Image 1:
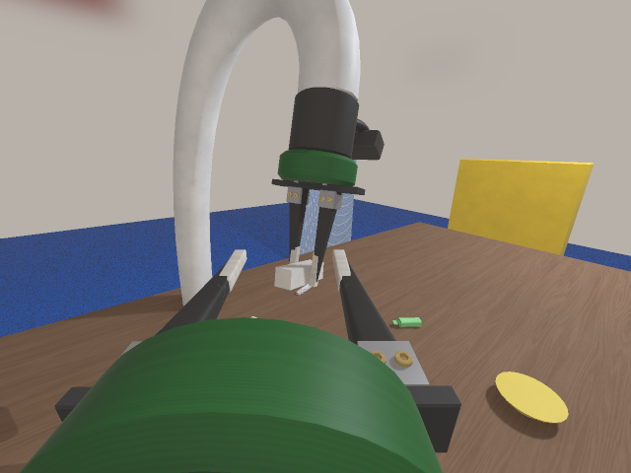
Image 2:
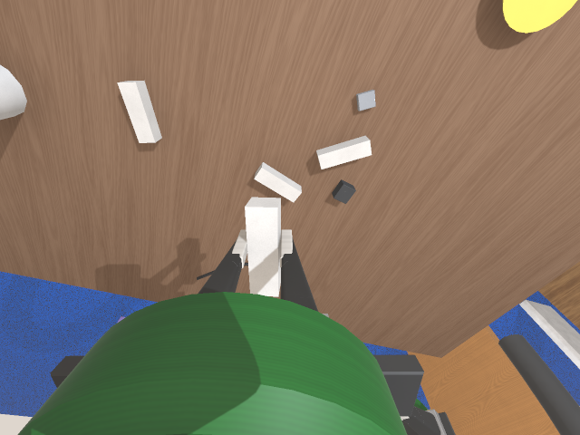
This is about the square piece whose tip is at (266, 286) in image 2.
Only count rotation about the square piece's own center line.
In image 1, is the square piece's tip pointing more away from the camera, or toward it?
toward
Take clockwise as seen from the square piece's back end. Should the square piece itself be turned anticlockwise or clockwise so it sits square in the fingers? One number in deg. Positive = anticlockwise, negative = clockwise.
5
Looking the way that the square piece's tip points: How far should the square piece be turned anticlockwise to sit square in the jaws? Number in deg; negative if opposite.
5
